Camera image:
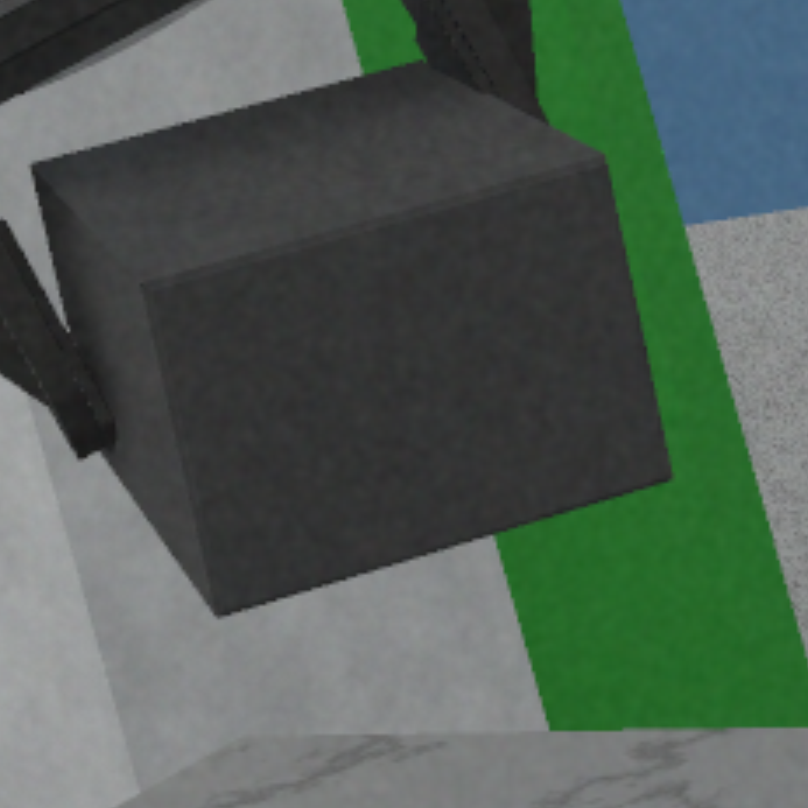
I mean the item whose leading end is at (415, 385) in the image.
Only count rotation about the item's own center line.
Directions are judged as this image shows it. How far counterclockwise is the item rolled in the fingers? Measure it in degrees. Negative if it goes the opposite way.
-14
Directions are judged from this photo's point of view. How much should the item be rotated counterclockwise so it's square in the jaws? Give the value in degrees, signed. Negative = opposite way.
14
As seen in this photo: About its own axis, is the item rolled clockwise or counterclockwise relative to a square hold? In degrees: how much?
14 deg clockwise
